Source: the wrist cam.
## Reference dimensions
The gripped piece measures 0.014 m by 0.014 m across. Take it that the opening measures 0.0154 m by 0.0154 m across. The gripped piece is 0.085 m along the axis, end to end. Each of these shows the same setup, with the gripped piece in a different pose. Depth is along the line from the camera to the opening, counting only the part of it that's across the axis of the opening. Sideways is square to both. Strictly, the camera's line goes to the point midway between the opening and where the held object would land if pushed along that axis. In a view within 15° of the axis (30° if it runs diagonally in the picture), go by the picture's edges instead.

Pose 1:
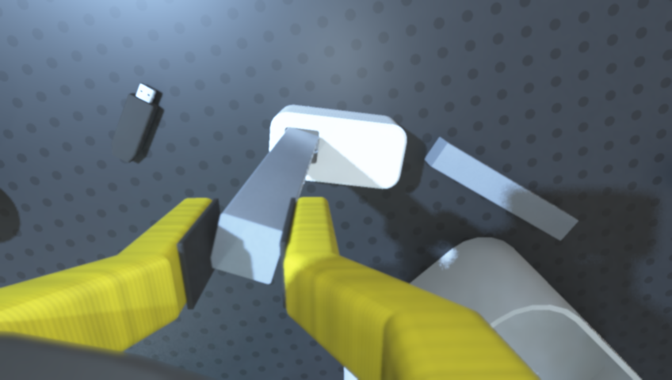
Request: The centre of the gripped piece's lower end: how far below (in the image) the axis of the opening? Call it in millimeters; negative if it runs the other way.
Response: -0.4
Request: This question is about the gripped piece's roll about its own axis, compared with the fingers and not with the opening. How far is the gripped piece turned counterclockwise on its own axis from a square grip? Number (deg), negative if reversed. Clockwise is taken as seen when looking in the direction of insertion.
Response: -18
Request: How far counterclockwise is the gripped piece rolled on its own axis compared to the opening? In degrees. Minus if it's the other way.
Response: -11
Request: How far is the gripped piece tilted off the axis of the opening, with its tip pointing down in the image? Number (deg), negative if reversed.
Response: -2
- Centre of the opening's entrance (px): (301, 145)
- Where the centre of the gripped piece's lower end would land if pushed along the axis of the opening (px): (300, 144)
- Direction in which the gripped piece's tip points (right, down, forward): [0.04, -0.37, 0.93]

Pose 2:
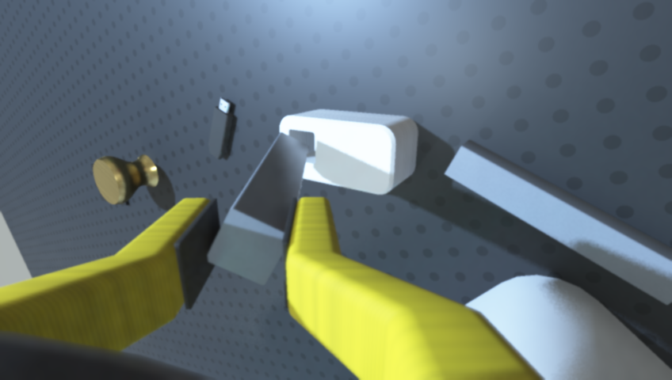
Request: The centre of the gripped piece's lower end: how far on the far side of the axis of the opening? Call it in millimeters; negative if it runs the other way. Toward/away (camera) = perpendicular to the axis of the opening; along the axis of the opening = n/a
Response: -2.1
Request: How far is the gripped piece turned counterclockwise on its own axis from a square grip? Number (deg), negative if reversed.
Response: -29
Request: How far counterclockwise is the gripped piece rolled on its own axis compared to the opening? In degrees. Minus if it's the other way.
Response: -29
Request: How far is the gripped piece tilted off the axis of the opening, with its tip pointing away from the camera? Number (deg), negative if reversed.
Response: 32
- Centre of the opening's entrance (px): (301, 146)
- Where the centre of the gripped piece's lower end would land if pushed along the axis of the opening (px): (305, 146)
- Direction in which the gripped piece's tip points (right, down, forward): [-0.02, -0.33, 0.94]

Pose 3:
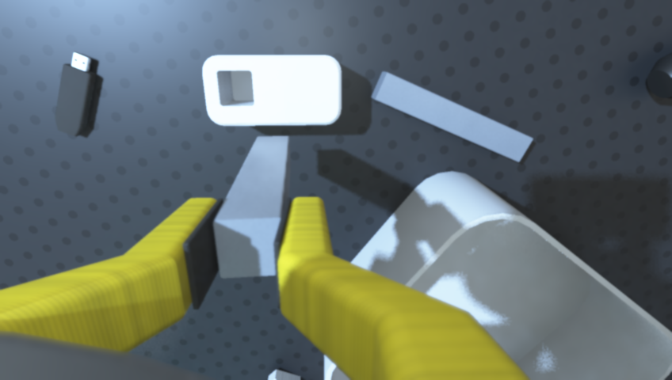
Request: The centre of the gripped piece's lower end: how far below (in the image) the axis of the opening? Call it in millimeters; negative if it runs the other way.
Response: 26.3
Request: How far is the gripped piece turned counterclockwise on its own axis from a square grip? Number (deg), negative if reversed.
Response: 0
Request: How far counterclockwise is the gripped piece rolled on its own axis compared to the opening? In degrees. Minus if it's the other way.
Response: 0
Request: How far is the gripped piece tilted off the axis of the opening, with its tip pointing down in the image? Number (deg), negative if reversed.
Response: 0
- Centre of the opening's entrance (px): (235, 88)
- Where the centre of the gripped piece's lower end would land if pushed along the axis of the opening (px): (276, 146)
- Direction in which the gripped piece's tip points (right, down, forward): [-0.10, -0.34, 0.94]

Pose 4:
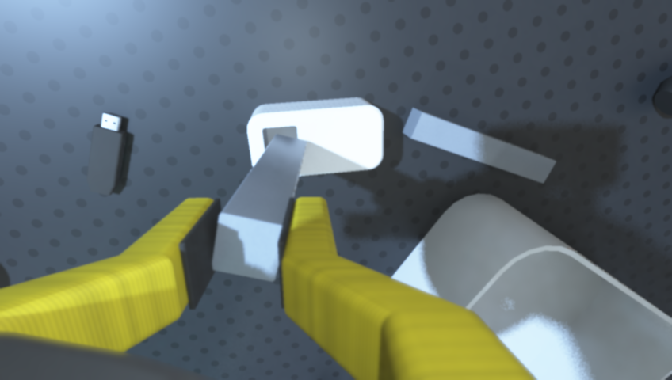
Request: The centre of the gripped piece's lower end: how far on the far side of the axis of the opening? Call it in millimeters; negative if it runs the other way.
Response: 3.1
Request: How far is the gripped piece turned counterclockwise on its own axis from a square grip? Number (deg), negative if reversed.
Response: -14
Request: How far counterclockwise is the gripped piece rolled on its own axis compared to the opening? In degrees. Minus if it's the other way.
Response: -17
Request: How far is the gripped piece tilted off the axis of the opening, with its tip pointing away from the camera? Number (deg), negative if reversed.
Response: 2
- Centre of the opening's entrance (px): (281, 144)
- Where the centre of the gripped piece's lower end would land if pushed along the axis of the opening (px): (288, 150)
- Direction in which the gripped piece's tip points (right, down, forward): [-0.02, -0.33, 0.94]

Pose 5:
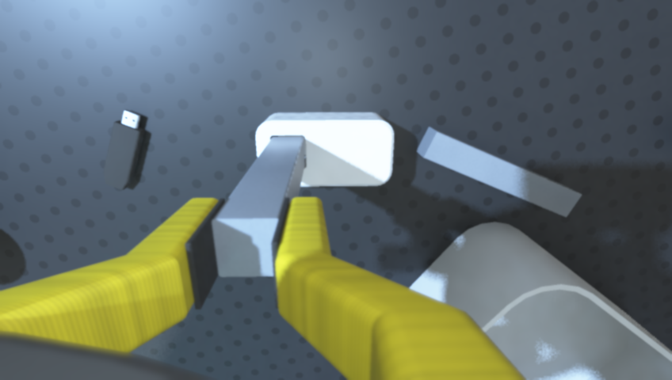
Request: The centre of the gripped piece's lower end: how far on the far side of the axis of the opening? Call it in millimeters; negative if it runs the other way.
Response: 0.0
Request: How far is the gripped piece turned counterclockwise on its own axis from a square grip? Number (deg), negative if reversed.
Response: 0
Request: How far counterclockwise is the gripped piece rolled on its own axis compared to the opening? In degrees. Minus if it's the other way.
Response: 0
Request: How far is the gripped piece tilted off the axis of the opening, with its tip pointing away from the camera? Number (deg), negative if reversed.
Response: 0
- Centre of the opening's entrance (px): (288, 152)
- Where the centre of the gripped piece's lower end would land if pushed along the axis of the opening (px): (288, 152)
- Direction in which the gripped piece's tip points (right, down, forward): [-0.02, -0.33, 0.94]

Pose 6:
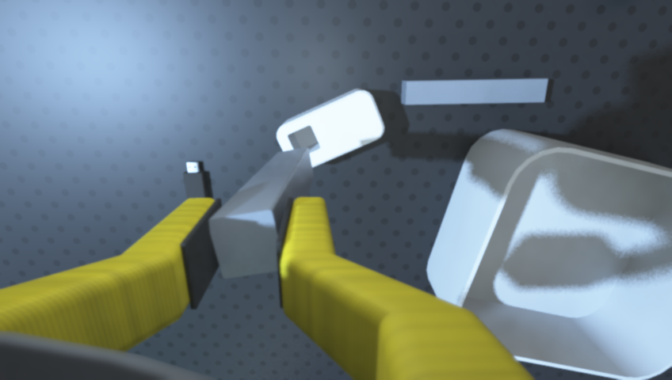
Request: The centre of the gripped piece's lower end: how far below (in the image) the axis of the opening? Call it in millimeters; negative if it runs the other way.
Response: 0.3
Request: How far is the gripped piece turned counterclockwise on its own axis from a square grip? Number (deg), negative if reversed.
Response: 10
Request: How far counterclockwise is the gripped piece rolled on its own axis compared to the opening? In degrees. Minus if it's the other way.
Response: -14
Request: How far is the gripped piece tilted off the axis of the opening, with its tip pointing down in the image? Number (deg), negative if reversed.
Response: 3
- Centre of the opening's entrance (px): (304, 141)
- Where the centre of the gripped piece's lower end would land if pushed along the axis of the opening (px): (304, 142)
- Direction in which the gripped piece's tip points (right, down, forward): [0.02, -0.26, 0.96]

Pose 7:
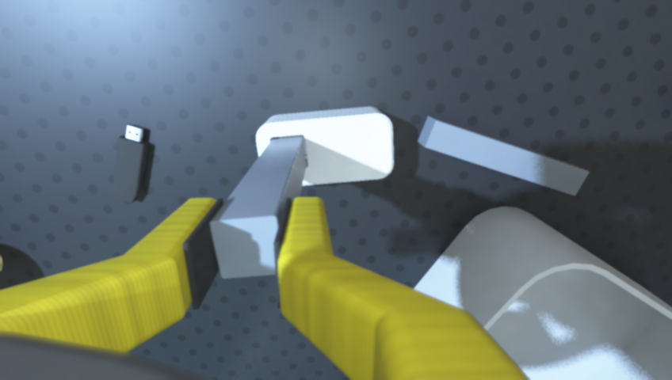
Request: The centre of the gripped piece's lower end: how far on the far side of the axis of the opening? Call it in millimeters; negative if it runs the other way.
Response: 0.0
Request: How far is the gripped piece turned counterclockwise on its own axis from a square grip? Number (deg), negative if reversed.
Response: 5
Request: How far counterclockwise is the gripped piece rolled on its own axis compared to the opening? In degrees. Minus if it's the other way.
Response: 0
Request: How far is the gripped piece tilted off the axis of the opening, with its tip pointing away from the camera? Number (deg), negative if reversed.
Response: 0
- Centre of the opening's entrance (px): (289, 152)
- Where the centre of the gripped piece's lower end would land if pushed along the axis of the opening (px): (289, 152)
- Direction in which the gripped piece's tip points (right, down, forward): [-0.02, -0.33, 0.94]

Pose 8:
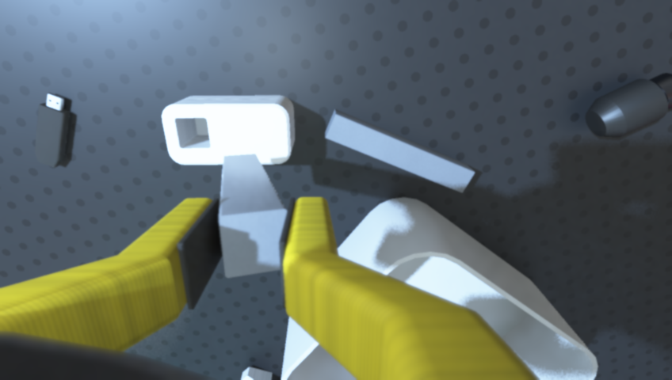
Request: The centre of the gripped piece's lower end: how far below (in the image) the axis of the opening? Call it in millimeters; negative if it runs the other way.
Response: 10.8
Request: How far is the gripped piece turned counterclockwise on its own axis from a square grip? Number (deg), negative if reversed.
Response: 1
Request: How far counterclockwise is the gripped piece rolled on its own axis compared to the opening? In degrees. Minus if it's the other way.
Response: 0
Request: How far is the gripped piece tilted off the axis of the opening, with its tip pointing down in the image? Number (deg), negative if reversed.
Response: 9
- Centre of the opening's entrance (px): (193, 133)
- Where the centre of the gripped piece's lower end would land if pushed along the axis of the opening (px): (251, 154)
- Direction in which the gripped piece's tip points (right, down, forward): [-0.28, -0.23, 0.93]
